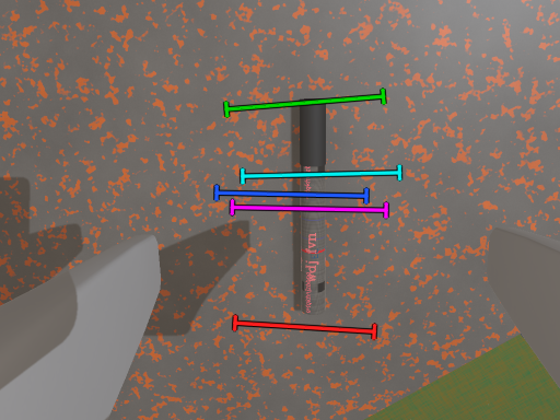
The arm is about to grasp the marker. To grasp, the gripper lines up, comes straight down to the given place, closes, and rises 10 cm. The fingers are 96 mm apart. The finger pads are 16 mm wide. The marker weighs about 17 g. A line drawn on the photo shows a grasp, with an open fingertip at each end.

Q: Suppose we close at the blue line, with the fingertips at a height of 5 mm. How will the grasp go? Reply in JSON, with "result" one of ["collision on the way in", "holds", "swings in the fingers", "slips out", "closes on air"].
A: {"result": "holds"}
